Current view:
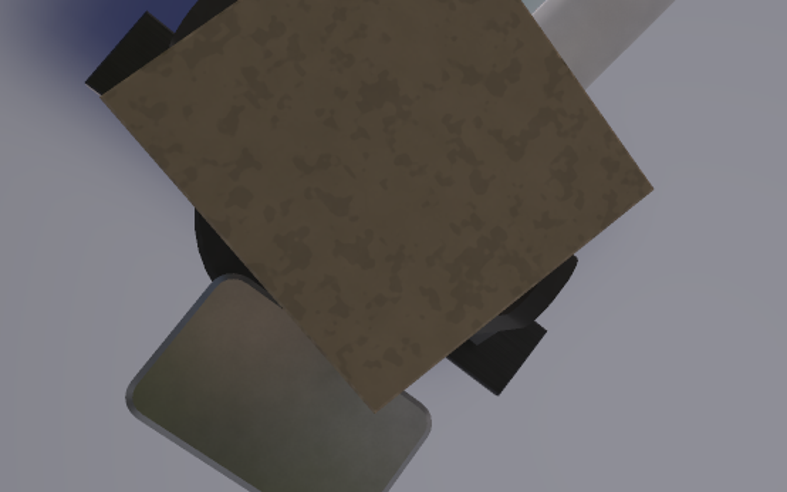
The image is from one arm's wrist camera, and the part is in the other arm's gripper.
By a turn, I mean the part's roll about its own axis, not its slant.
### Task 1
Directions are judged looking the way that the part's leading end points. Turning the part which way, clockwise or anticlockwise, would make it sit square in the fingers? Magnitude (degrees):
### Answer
Clockwise, 13°
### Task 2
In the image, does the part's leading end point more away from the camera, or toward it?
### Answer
Toward
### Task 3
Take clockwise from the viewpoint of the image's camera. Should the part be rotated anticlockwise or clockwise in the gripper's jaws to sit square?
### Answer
Anticlockwise
